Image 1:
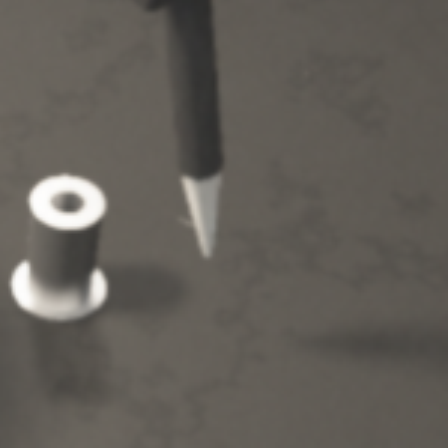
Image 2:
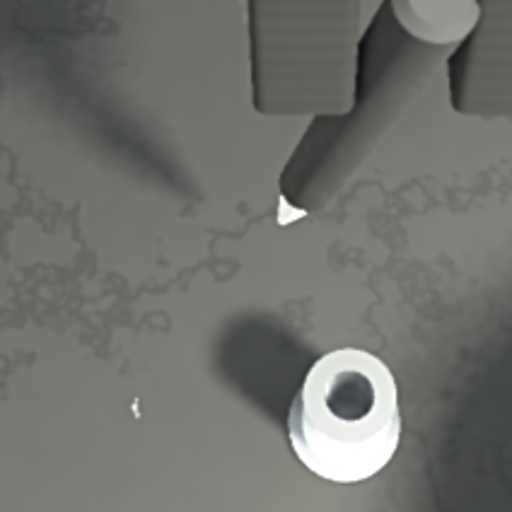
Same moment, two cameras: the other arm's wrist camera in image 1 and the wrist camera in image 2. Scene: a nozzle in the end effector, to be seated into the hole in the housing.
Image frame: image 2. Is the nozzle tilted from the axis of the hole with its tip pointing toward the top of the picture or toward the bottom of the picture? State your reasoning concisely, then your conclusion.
Tip at (282, 220)
50 mm back along its center line: (359, 110)
If it were straight, that would be at (276, 56)
The difference has a component of 49.5 px toward the bottom of the picture
At about 9.24 px/mm, that's 49.5 / 9.24 = 5.4 mm
Its top leans asin(5.4 / 50) = 6° that way, so its tip points toward the top of the picture
=> up
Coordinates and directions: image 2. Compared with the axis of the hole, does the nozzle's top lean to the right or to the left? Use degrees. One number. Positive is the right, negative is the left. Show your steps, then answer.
Tip at (282, 220)
50 mm back along its center line: (359, 110)
If it were straight, that would be at (276, 56)
The difference has a component of 82.9 px to the right
At about 10.21 px/mm, that's 82.9 / 10.21 = 8.1 mm
Its top leans asin(8.1 / 50) = 9° that way, so its tip points to the left
=> 9
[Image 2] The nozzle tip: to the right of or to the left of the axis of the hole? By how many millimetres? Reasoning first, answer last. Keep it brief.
Tip at (282, 220), hole at (349, 395)
Gap along the axis ≈ 0.3 mm
Pushed straight in, it lands at (282, 220)
Its miss has a component of 66.4 px to the left
Scale that way ≈ 7.55 px/mm
Offset = 66.4 / 7.55 = 8.8 mm
=> left, 8.8 mm
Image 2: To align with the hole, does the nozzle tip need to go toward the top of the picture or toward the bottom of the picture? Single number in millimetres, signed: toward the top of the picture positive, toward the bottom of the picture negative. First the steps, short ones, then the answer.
Tip at (282, 220), hole at (349, 395)
Gap along the axis ≈ 0.3 mm
Pushed straight in, it lands at (282, 220)
Its miss has a component of 174.8 px toward the top of the picture
Scale that way ≈ 7.42 px/mm
Offset = 174.8 / 7.42 = 23.6 mm
=> -23.6
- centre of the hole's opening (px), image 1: (67, 202)
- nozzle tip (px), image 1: (208, 254)
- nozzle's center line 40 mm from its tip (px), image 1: (192, 65)
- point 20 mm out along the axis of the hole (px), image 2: (356, 362)
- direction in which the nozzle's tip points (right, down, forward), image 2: [-0.16, 0.32, 0.94]
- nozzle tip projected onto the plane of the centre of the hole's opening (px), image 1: (208, 255)
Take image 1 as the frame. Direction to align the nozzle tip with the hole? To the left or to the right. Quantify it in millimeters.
left, 23.8 mm
